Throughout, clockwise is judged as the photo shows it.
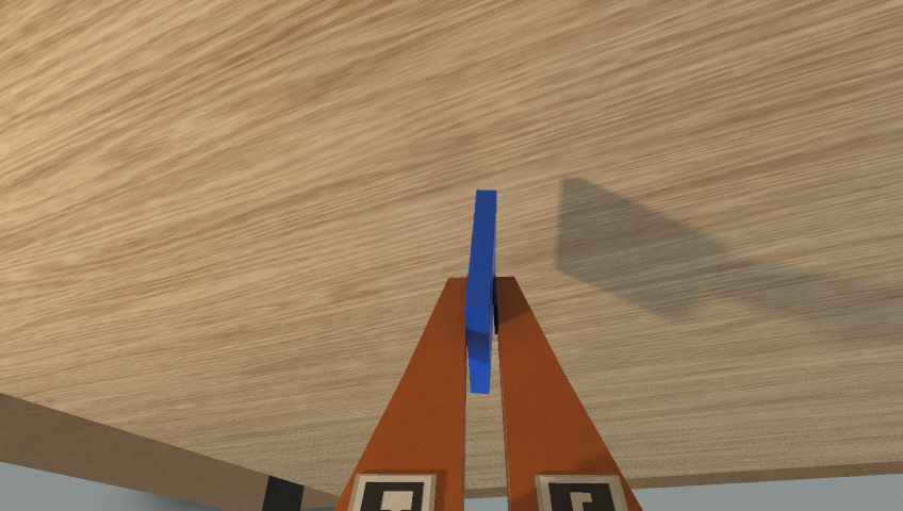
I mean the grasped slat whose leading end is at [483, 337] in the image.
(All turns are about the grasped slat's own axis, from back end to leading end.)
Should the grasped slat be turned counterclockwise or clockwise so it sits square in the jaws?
Counterclockwise
